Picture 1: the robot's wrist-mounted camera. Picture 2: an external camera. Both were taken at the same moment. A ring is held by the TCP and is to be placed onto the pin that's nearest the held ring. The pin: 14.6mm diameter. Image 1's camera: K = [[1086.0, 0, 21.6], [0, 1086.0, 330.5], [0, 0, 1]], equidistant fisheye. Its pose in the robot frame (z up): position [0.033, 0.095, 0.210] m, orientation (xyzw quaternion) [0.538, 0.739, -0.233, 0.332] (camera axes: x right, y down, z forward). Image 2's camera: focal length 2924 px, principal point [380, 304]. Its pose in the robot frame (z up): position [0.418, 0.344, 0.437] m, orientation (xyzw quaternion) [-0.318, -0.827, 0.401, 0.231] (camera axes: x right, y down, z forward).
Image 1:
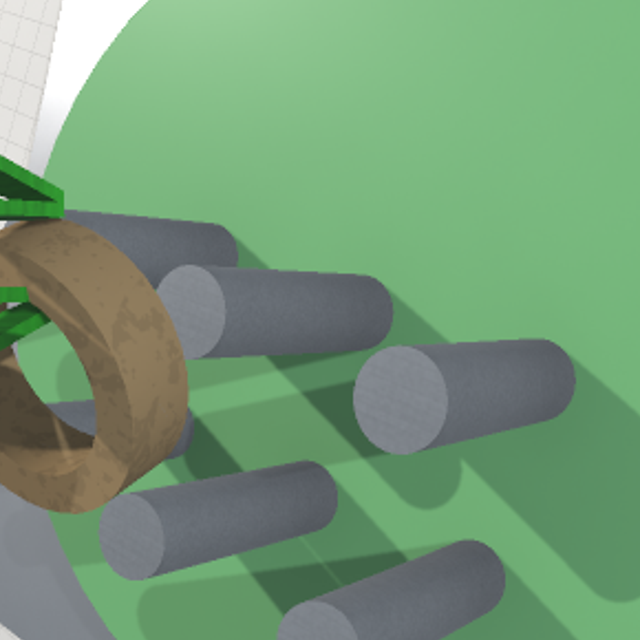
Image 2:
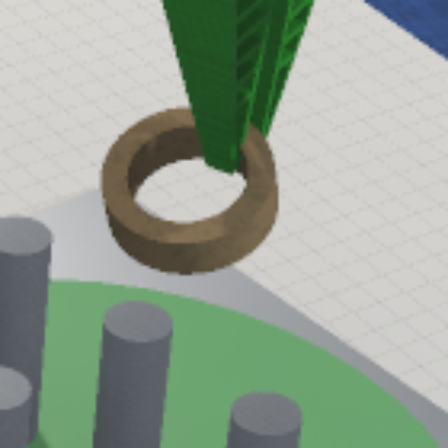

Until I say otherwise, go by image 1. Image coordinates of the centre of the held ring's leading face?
[76, 349]
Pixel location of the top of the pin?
[188, 312]
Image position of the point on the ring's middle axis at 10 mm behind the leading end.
[20, 382]
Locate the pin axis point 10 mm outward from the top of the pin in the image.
[145, 312]
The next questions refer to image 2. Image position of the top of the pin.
[138, 321]
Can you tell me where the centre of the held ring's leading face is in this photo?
[193, 206]
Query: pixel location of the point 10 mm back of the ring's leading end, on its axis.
[187, 174]
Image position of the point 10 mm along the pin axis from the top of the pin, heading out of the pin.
[142, 282]
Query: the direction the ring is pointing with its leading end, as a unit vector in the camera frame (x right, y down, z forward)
[0.05, 0.58, 0.81]
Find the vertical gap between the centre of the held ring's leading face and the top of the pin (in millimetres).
36.3
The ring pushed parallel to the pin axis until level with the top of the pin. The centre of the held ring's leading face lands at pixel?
[177, 352]
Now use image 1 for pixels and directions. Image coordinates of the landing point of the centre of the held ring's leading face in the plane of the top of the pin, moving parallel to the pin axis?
[250, 343]
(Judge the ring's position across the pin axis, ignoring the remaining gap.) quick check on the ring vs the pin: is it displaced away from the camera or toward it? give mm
toward the camera, 11.8 mm
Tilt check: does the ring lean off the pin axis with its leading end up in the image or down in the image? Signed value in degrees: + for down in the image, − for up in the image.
-21.5
